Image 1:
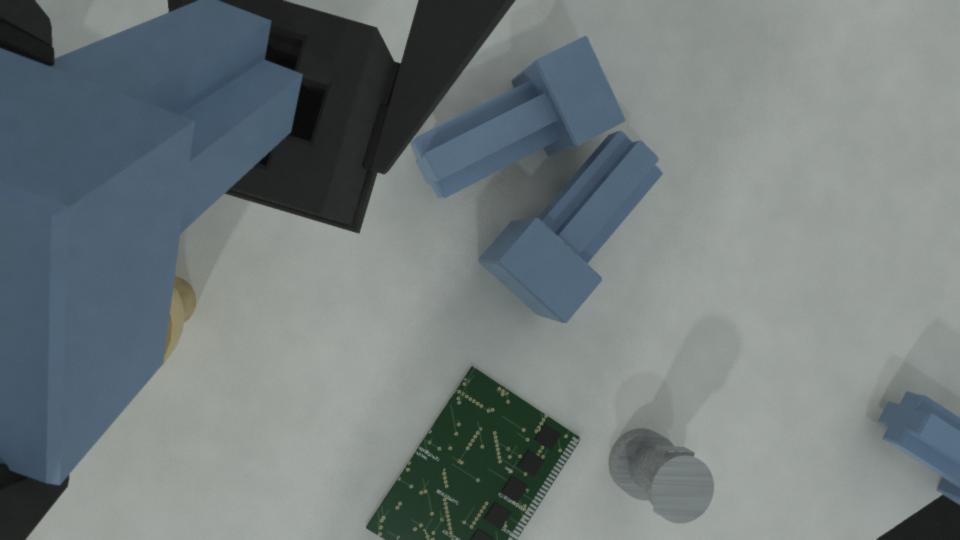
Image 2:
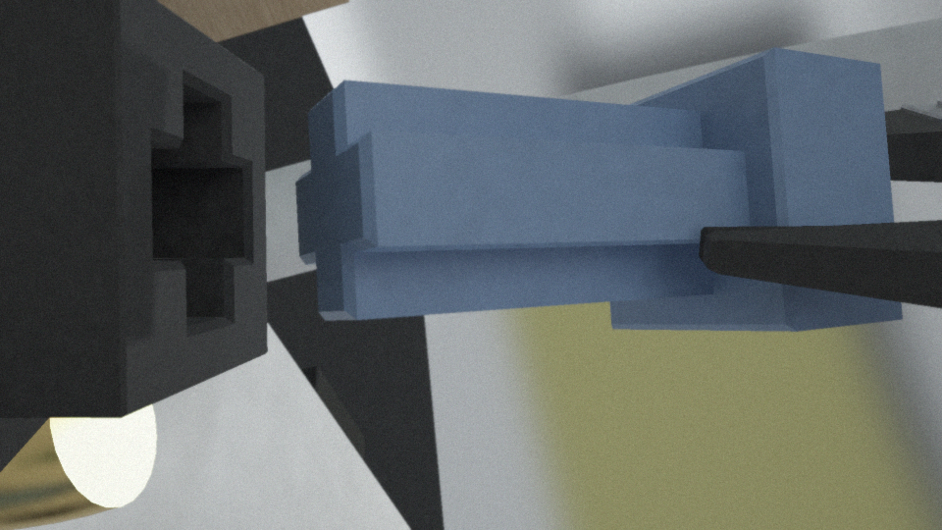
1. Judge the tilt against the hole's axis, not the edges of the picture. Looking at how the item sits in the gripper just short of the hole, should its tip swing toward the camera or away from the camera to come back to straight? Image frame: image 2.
Its tip should swing 31.1° away from the camera.
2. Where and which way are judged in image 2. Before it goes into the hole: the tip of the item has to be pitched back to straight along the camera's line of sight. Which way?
Away from the lens
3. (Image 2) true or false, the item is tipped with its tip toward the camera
true
